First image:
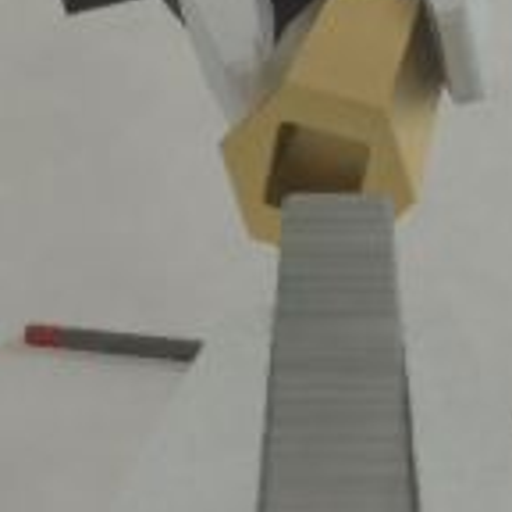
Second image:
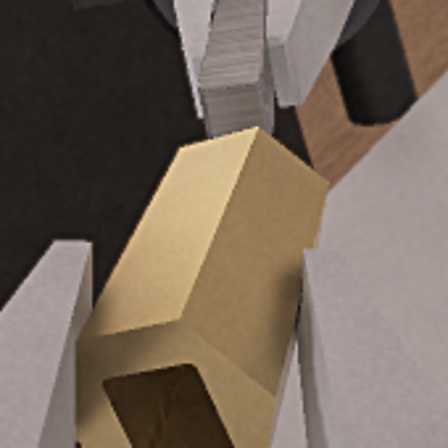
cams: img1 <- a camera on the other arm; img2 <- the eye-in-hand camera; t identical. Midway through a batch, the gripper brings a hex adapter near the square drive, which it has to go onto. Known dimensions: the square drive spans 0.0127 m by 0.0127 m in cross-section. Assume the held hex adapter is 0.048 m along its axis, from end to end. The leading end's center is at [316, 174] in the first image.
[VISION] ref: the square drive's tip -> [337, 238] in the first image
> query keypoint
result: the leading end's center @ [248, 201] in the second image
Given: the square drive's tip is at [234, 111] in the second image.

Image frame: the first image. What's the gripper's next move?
Tilt the hex adapter's rear end 9.4° to the left, pivoting on its leading end. Turn it 12.4° clockwise, as seen from its rear end. Move the hex adapter 2.9 mm to the right and 4.6 mm nearer to the camera. Then push it straight on.

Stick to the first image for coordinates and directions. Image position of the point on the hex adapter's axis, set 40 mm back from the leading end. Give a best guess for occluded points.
[359, 66]

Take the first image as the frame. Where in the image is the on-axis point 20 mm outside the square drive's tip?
[337, 162]

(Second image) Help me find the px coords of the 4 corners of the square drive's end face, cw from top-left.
[201, 89], [257, 81], [267, 133], [212, 140]

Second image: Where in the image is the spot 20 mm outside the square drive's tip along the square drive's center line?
[227, 162]

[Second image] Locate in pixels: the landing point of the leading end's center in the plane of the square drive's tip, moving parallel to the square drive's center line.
[254, 131]

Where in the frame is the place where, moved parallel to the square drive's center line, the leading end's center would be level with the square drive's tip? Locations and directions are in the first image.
[312, 273]

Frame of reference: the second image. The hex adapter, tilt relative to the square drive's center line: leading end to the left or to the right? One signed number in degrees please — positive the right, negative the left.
+8.9

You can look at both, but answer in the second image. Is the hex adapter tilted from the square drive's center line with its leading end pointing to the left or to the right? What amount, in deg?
Right, 8.9°
